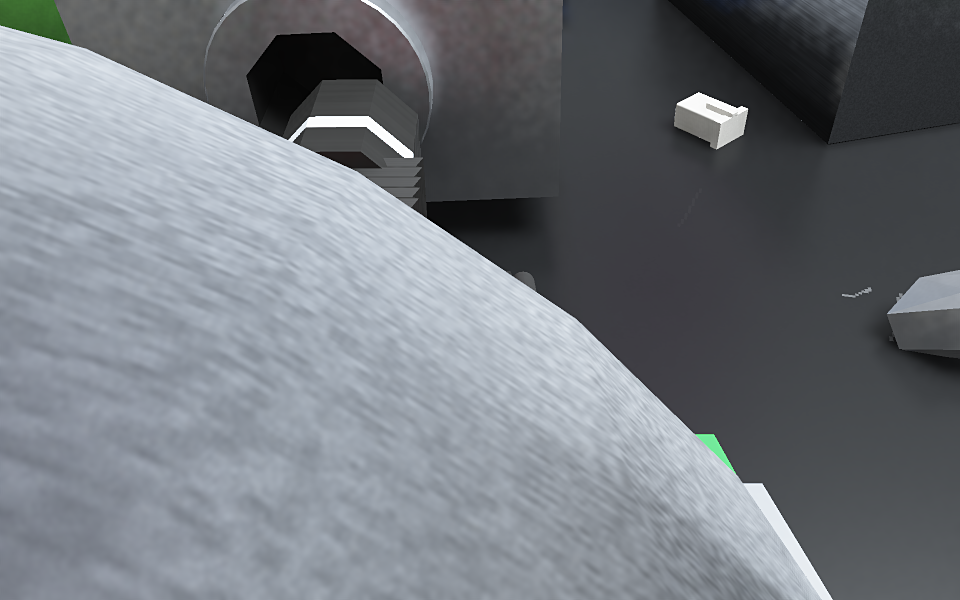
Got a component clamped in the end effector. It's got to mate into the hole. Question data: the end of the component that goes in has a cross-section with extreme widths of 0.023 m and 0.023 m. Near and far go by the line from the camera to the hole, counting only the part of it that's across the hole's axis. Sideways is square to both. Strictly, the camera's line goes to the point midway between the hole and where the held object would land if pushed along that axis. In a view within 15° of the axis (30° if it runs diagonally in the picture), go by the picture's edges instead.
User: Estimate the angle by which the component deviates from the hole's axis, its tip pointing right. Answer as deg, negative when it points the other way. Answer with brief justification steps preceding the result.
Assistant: Tip at [358, 135]
10 mm back along its center line: [351, 163]
If it were straight, that would be at [351, 163]
The difference has a component of 0.2 px left
At about 5.79 px/mm, that's 0.2 / 5.79 = 0.0 mm
Its rear end leans asin(0.0 / 10) = 0° that way
=> 0

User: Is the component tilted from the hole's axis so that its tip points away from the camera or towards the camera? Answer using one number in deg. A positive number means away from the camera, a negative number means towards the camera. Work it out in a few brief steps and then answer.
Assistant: If it were straight, the component would be seen about 31° from end-on
It's seen about 30° from end-on
Its rear end leans 31 - 30 = 1° towards the camera, so its tip points away from the camera
=> 1

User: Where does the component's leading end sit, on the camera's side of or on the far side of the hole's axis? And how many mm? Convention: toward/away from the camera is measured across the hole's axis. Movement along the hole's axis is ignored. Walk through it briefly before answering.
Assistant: Tip at [358, 135], hole at [318, 98]
Gap along the axis ≈ 0.3 mm
Pushed straight in, it lands at [358, 134]
Its miss has a component of 21.6 px away from the camera
Scale that way ≈ 4.82 px/mm
Offset = 21.6 / 4.82 = 4.5 mm
=> 4.5 mm to the far side

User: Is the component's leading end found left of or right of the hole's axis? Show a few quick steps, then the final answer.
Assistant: Tip at [358, 135], hole at [318, 98]
Gap along the axis ≈ 0.3 mm
Pushed straight in, it lands at [358, 134]
Its miss has a component of 47.9 px right
Scale that way ≈ 5.62 px/mm
Offset = 47.9 / 5.62 = 8.5 mm
=> right
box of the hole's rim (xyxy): [248, 32, 387, 157]
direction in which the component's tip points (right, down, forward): [0.00, -0.66, 0.75]
